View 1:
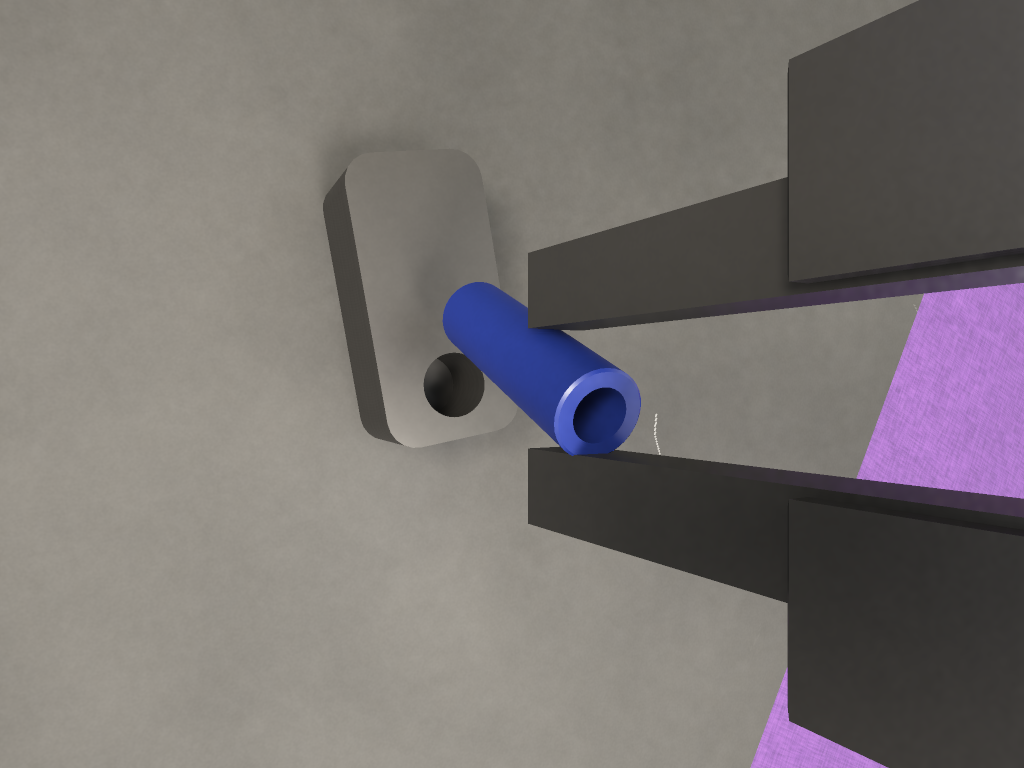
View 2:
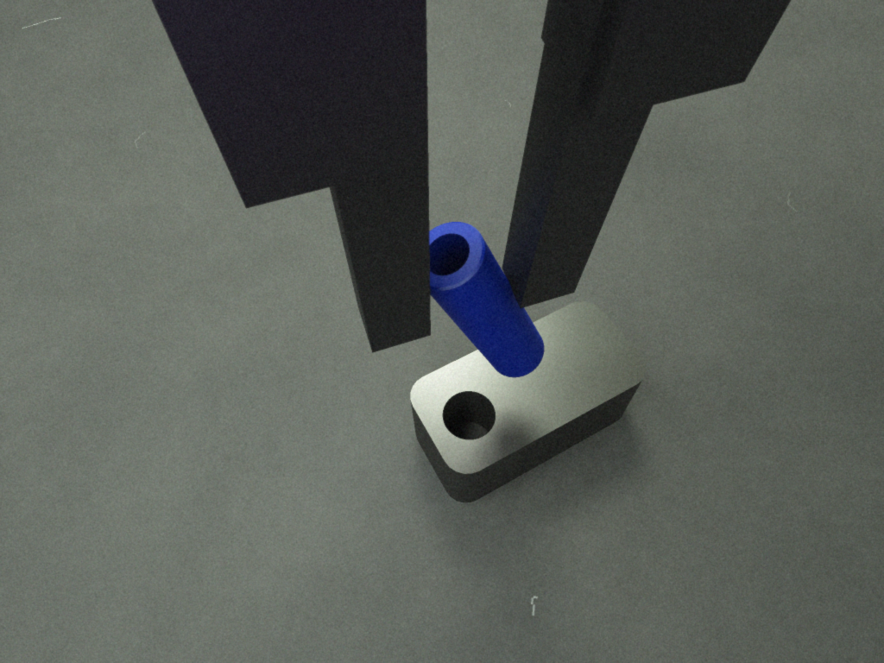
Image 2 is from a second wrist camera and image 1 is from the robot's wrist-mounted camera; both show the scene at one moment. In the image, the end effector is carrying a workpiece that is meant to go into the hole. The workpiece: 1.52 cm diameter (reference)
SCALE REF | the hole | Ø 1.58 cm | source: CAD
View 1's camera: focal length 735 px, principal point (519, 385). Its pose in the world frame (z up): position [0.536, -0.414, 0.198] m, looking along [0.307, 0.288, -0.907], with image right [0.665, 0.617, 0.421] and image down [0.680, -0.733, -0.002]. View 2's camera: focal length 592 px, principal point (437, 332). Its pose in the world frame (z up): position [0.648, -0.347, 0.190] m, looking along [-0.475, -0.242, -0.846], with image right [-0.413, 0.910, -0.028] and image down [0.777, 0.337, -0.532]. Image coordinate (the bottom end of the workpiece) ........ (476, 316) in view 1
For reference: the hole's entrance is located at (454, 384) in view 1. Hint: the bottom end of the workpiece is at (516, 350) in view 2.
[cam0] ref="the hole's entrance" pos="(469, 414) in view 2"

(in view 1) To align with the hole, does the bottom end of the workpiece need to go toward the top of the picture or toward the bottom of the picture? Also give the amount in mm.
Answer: 15 mm down
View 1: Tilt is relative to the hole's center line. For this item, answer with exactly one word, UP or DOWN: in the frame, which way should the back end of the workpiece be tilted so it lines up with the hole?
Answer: UP
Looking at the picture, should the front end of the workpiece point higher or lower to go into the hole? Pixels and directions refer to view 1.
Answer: lower
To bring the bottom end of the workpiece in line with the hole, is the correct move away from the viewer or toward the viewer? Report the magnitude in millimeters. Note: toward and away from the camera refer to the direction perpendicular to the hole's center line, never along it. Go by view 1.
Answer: 2 mm away
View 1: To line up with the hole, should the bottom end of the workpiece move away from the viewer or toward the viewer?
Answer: away
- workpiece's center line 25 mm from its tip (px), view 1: (525, 355)
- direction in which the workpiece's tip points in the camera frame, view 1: [-0.41, -0.36, 0.84]
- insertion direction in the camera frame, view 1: [-0.42, 0.00, 0.91]
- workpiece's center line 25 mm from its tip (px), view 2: (489, 312)
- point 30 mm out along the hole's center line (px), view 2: (471, 365)
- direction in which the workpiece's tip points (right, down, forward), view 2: [0.37, 0.38, 0.85]
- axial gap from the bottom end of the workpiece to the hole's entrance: 24 mm
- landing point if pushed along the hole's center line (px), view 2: (509, 390)
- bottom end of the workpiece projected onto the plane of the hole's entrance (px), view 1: (440, 325)
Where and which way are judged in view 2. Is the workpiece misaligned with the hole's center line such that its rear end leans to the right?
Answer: no
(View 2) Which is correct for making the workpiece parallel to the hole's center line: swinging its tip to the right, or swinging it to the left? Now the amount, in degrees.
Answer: 19° left
